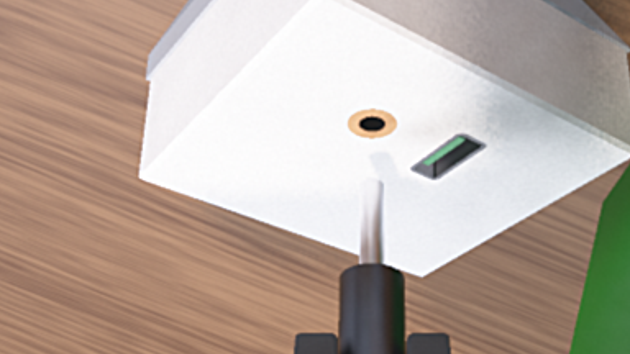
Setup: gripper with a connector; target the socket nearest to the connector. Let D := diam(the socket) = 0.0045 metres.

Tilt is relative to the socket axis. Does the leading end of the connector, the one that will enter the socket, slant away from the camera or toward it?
away
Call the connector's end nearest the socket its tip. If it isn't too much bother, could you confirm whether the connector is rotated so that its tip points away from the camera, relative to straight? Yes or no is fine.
Yes
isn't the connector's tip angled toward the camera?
no
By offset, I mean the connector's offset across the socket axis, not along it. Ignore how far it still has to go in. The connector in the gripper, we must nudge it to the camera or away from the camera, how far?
To the camera, 3 mm.
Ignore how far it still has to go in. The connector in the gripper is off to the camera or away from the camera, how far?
Away from the camera, 3 mm.
